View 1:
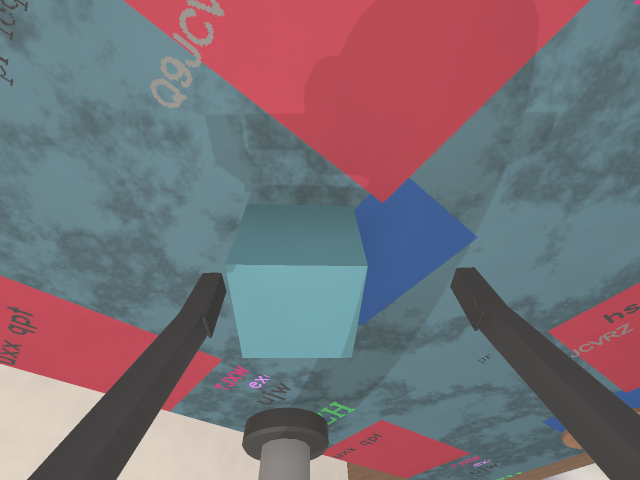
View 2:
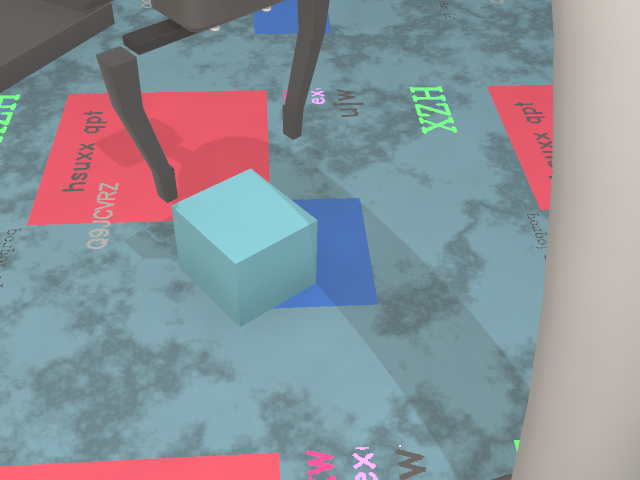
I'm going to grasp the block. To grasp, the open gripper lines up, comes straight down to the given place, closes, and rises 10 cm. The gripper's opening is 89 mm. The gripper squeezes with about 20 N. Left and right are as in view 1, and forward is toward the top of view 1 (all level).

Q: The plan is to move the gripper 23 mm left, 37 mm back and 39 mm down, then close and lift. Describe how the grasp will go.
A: It's held firmly, and lifts cleanly.

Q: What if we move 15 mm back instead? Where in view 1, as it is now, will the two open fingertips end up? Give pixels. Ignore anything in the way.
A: (231, 308) and (443, 303)

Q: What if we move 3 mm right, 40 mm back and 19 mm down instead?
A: (254, 313) and (424, 308)
